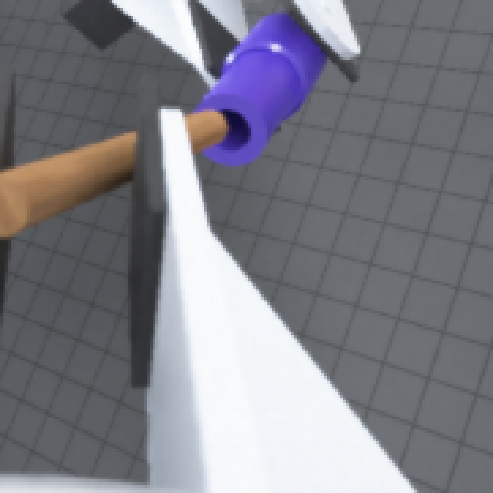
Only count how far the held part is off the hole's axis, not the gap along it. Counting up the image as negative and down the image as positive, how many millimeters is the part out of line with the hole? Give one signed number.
-5 mm

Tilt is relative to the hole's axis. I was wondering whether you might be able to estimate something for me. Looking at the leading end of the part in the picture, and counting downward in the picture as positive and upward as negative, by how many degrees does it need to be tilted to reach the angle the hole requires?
-17°

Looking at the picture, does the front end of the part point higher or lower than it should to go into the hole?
lower
